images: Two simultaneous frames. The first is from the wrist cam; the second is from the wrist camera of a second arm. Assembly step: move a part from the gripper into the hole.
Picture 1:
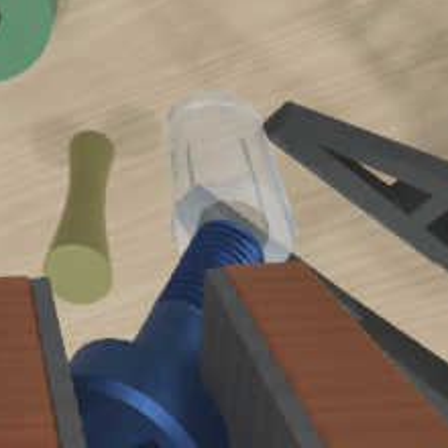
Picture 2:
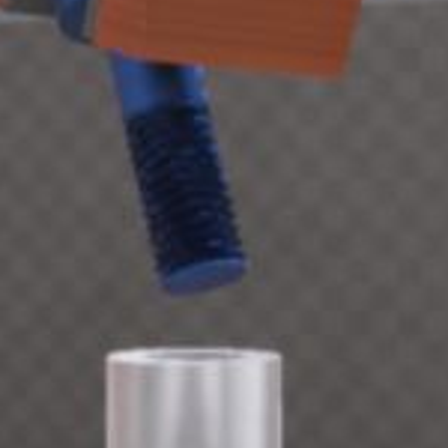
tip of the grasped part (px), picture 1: (229, 249)
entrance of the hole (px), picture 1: (232, 230)
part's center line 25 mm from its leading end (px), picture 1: (149, 409)
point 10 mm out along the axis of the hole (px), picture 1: (243, 287)
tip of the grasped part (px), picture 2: (204, 281)
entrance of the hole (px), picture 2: (194, 356)
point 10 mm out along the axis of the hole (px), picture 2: (194, 237)
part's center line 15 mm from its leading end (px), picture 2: (167, 120)
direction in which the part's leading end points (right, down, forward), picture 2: [0.24, 0.91, -0.34]
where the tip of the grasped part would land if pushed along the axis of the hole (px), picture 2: (204, 354)
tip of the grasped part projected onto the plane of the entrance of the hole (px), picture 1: (223, 216)
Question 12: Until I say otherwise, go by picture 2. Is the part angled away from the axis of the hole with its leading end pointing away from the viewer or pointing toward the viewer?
toward
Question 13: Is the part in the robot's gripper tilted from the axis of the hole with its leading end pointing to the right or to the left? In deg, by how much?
right, 13 degrees
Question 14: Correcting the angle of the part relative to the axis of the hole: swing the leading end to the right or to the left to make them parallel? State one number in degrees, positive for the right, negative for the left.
-13
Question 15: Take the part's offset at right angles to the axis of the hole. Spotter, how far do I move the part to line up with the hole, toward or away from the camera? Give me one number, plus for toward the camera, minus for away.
+2.0 mm
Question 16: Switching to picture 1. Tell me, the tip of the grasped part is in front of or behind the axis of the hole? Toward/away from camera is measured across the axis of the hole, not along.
in front
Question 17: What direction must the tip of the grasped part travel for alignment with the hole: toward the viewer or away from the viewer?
away
